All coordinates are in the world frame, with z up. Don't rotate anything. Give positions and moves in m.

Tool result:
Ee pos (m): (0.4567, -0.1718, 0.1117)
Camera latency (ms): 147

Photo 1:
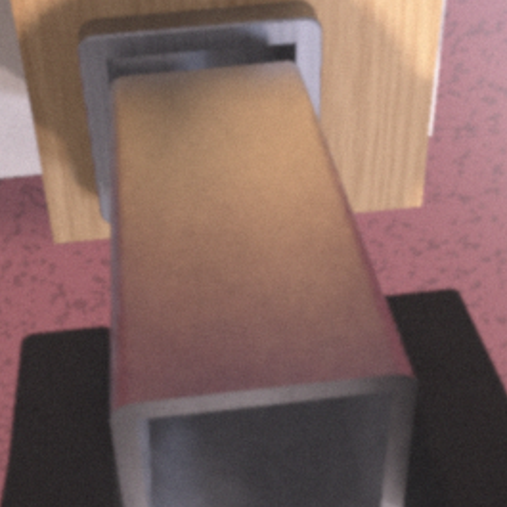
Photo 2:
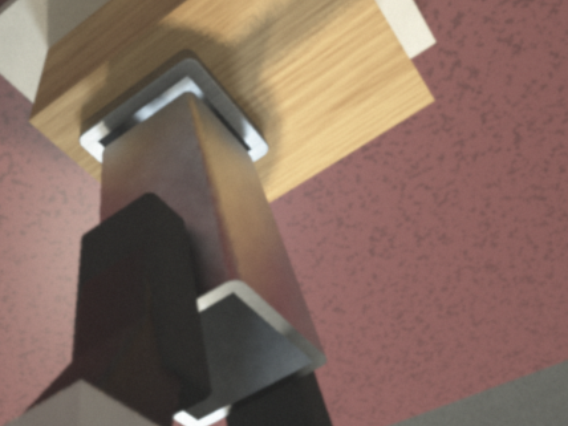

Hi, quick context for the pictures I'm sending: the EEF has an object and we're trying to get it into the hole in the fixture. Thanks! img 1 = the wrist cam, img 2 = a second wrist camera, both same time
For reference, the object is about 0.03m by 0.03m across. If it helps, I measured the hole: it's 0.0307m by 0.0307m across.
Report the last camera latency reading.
147 ms

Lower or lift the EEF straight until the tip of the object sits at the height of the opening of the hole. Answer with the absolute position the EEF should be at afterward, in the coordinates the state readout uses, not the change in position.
(0.4567, -0.1718, 0.1068)
